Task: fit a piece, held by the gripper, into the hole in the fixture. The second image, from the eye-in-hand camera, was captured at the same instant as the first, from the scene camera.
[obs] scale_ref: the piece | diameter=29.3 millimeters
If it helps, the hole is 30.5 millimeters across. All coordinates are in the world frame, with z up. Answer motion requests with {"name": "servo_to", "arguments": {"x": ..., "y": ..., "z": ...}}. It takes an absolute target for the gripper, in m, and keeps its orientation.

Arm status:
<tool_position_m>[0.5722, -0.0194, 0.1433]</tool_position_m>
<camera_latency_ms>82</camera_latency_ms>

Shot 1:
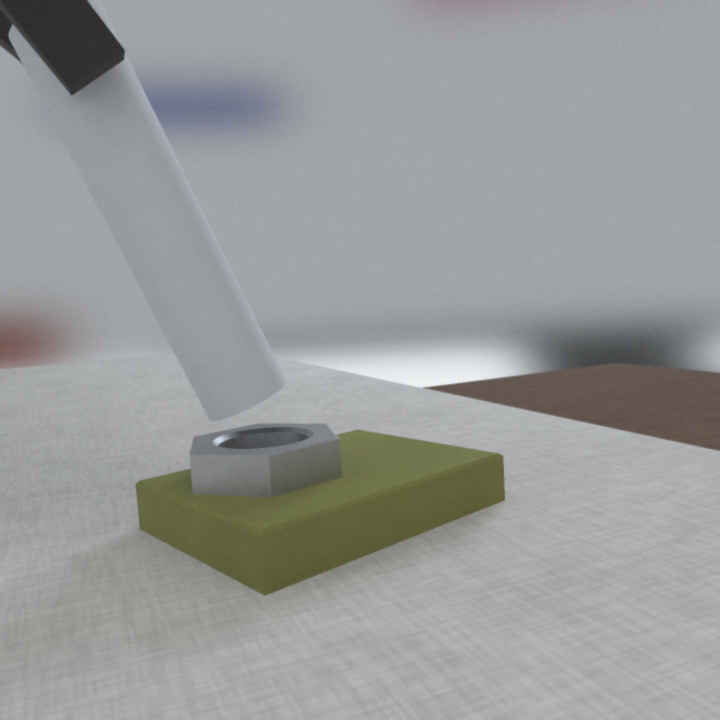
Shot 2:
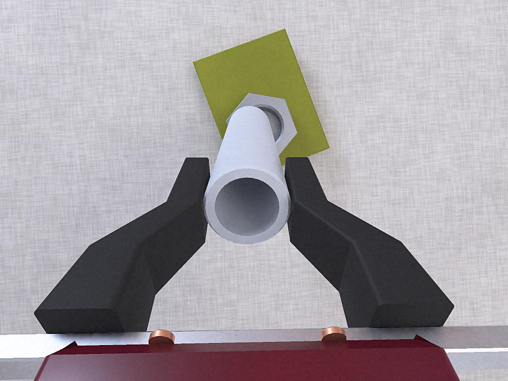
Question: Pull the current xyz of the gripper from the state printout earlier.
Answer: [0.5722, -0.0194, 0.1433]
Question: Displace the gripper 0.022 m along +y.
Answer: {"name": "servo_to", "arguments": {"x": 0.5722, "y": 0.0026, "z": 0.1433}}
